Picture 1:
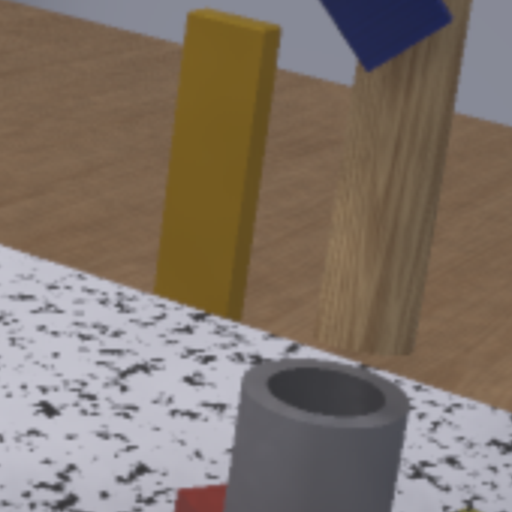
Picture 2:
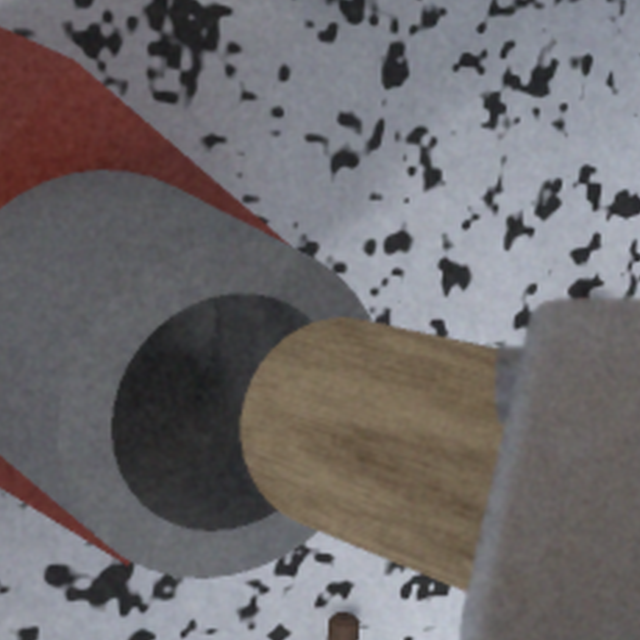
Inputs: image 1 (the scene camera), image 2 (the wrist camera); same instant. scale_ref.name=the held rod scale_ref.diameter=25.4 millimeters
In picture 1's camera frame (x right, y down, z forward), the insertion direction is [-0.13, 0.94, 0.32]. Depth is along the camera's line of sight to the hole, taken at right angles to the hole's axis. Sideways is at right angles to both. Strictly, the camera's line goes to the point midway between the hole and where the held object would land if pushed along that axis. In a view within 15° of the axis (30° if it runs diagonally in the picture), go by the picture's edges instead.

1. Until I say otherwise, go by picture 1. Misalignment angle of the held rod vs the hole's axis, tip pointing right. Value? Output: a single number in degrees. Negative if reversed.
0
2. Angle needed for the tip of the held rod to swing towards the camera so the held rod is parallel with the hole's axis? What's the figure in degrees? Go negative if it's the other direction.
-11
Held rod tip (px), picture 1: [363, 343]
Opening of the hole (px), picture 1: [326, 391]
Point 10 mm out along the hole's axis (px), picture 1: [332, 355]
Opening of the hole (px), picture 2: [232, 414]
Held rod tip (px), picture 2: [342, 424]
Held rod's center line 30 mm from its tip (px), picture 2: [471, 464]
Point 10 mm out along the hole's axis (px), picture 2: [271, 440]
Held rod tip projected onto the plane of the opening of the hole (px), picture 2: [284, 388]
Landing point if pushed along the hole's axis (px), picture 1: [355, 395]
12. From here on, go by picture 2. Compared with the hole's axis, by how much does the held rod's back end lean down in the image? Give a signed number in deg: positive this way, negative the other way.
-7
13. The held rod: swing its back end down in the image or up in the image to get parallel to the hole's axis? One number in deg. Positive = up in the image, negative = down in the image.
-7
